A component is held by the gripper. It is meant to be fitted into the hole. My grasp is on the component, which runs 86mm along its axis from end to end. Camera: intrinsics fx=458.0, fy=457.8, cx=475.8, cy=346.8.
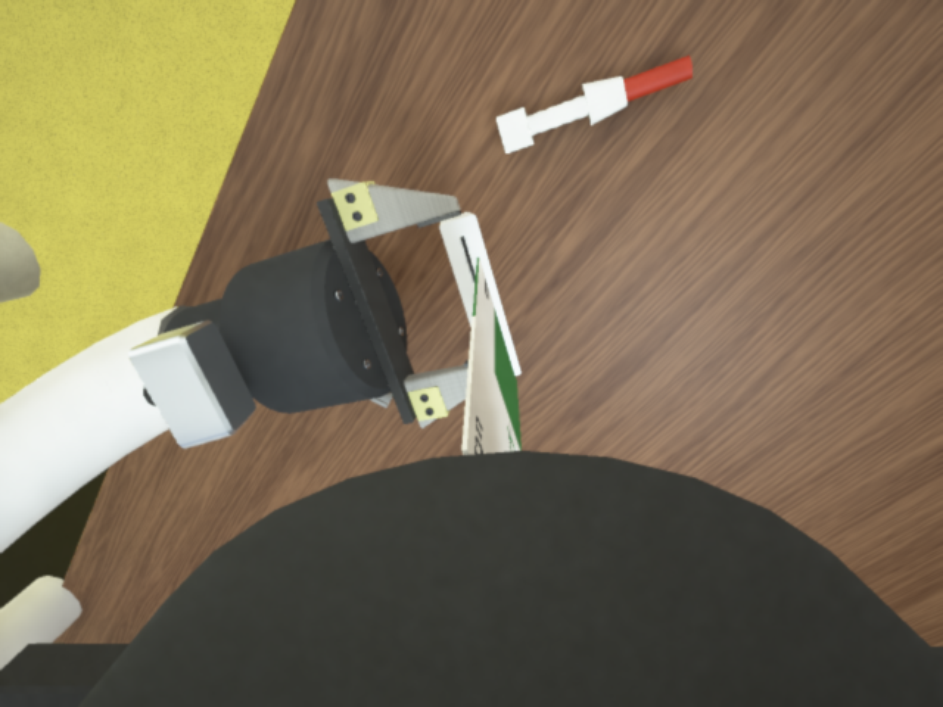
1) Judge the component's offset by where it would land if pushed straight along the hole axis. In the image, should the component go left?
Yes

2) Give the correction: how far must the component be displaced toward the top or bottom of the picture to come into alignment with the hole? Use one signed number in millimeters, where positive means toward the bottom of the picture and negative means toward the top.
-3.6 mm

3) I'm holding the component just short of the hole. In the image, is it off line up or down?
down

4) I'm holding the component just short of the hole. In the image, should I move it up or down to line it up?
up

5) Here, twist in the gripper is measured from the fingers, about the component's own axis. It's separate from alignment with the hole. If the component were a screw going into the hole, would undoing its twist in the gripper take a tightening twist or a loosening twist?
It would take a tightening twist of 15 degrees.

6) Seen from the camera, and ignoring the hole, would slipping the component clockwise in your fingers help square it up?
Yes

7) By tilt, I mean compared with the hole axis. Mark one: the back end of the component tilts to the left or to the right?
left

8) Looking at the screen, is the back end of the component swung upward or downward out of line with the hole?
downward
